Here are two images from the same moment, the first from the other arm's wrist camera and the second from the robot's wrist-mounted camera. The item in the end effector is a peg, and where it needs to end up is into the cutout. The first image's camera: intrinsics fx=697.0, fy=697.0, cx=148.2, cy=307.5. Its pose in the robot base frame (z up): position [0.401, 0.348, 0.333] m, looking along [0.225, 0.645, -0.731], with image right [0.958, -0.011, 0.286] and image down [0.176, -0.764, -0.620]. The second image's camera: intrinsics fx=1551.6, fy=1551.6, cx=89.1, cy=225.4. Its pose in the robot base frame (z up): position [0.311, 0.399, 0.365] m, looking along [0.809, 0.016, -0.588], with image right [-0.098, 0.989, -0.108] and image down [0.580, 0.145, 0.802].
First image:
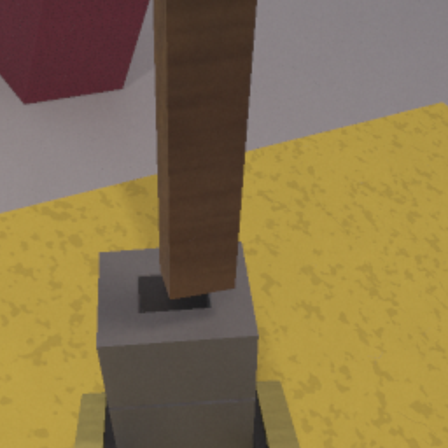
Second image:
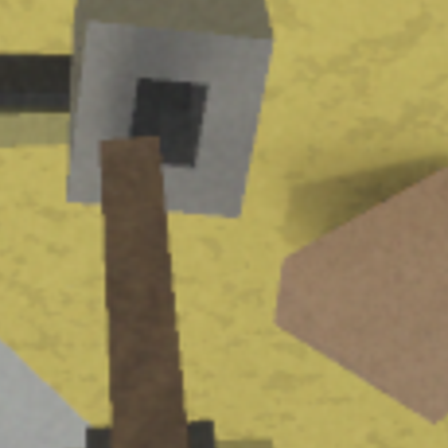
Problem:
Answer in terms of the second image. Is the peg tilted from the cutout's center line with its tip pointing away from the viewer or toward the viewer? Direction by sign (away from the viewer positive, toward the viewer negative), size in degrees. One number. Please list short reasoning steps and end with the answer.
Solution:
Tip at (131, 172)
30 mm back along its center line: (146, 388)
If it were straight, that would be at (137, 373)
The difference has a component of 15.5 px away from the viewer
At about 10.03 px/mm, that's 15.5 / 10.03 = 1.5 mm
Its back end leans asin(1.5 / 30) = 3° that way, so its tip points toward the viewer
So: -3
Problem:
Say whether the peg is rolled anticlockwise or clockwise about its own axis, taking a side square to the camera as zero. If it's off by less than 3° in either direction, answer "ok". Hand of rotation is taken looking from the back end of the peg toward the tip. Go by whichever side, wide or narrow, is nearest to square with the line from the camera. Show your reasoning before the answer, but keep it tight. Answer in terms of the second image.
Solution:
Across its tip, its midline runs from (102, 174) to (160, 170)
Square to the camera, that would run from (102, 174) to (160, 170)
So it's rolled about 0°
So: ok
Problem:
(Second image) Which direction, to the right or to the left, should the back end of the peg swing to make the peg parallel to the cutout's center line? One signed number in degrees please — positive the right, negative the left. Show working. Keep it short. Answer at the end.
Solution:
Tip at (131, 172)
30 mm back along its center line: (146, 388)
If it were straight, that would be at (137, 373)
The difference has a component of 8.0 px to the right
At about 12.84 px/mm, that's 8.0 / 12.84 = 0.6 mm
Its back end leans asin(0.6 / 30) = 1° that way, so its tip points to the left
So: -1
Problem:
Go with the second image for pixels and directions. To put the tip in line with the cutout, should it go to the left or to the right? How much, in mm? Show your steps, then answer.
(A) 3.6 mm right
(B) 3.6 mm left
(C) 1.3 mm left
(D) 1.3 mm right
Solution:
Tip at (131, 172), cutout at (166, 123)
Gap along the axis ≈ 4.7 mm
Pushed straight in, it lands at (130, 147)
Its miss has a component of 37.3 px to the left
Scale that way ≈ 10.44 px/mm
Offset = 37.3 / 10.44 = 3.6 mm
So: A
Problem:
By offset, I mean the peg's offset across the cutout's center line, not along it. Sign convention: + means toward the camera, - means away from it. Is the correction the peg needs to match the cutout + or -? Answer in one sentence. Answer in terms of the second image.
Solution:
The correction is +.
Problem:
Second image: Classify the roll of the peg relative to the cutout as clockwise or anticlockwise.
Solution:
anticlockwise
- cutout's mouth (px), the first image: (173, 291)
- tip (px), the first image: (196, 280)
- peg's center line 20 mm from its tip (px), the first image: (200, 134)
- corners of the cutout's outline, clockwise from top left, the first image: (138, 276), (206, 270), (210, 306), (139, 312)
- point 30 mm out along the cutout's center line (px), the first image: (157, 76)
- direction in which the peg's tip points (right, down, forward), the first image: [0.03, 0.71, 0.70]
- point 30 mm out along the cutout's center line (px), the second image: (180, 310)
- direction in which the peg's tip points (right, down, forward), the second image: [-0.02, -0.59, 0.81]
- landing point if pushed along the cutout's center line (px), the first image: (197, 306)
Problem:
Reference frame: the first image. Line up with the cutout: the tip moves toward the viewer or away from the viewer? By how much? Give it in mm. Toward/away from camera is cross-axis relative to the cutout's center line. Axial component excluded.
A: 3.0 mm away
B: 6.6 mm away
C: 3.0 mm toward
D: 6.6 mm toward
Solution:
A
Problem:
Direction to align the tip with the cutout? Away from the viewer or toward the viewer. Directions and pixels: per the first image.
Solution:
away
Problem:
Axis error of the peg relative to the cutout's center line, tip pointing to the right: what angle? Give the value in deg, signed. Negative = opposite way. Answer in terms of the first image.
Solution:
-3
